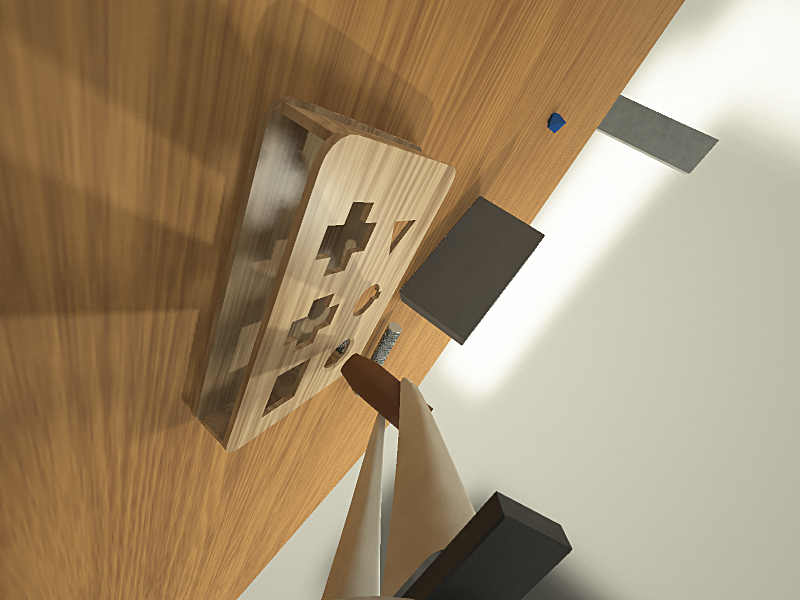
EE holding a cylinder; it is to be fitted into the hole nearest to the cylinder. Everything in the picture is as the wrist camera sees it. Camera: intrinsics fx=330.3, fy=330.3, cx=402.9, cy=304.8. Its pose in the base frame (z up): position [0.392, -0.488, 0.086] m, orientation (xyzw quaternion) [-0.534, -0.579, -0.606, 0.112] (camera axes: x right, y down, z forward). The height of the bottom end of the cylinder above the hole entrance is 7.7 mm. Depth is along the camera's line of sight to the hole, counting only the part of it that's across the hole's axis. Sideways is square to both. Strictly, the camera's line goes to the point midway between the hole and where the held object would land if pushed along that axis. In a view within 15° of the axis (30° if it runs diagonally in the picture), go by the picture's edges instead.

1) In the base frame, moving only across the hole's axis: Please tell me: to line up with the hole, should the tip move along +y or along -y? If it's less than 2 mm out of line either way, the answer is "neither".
neither
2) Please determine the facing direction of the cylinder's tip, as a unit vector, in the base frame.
[0.00, 0.00, -1.00]
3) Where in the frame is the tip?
(349, 362)
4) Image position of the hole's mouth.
(339, 355)
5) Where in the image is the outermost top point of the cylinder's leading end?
(356, 353)
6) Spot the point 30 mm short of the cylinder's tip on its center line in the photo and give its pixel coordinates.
(386, 394)
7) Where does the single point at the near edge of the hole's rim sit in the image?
(334, 351)
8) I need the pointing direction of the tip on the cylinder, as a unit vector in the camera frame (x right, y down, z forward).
[-0.78, -0.58, 0.24]
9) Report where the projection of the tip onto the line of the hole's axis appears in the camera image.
(348, 362)
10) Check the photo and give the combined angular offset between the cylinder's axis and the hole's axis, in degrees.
0°
